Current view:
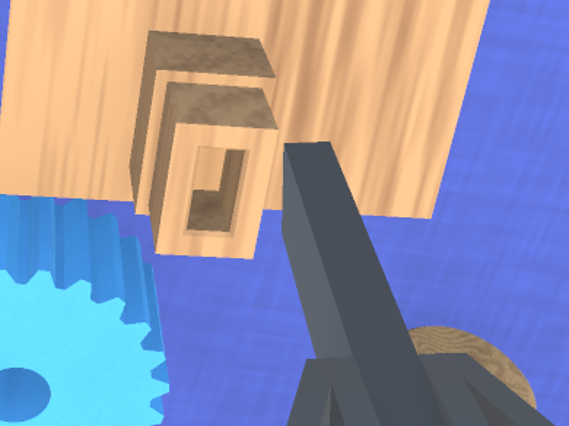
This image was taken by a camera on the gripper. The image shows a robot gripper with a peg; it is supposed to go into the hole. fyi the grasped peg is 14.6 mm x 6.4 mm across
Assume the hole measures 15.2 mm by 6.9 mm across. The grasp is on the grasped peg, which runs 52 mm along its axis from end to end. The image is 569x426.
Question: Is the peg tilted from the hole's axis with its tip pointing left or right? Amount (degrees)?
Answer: Right, 2°
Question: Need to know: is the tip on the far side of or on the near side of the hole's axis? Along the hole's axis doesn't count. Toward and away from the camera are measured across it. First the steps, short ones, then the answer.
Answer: Tip at (304, 184), hole at (215, 193)
Gap along the axis ≈ 12.1 mm
Pushed straight in, it lands at (284, 135)
Its miss has a component of 34.9 px to the near side
Scale that way ≈ 5.46 px/mm
Offset = 34.9 / 5.46 = 6.4 mm
So: Near side
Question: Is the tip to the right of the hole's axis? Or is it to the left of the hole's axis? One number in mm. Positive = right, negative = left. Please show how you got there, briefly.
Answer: Tip at (304, 184), hole at (215, 193)
Gap along the axis ≈ 12.1 mm
Pushed straight in, it lands at (284, 135)
Its miss has a component of 83.2 px right
Scale that way ≈ 6.52 px/mm
Offset = 83.2 / 6.52 = 12.8 mm
So: 12.8
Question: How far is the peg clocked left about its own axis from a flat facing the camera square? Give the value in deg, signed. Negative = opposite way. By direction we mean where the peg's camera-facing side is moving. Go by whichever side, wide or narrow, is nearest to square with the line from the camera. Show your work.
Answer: Across its tip, its midline runs from (288, 184) to (319, 183)
Square to the camera, that would run from (288, 188) to (319, 179)
So it's rolled about 17° right
So: -17
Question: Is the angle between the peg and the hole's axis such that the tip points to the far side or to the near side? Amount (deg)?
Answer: Far side, 3°
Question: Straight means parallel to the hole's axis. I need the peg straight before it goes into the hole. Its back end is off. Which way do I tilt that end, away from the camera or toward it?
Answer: Away from the camera.
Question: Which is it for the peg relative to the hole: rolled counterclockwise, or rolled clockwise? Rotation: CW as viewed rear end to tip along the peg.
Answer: Counterclockwise
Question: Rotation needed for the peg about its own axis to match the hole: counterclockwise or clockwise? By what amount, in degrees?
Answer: Clockwise, 9°
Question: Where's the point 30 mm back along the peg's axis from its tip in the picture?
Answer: (358, 344)
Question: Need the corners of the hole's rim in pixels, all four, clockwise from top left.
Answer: (200, 149), (245, 152), (230, 234), (186, 232)
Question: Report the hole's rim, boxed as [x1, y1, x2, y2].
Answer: [186, 149, 245, 234]
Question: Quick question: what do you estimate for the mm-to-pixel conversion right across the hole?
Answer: 6.4
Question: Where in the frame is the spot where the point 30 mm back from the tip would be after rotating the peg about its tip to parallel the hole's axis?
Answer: (371, 351)
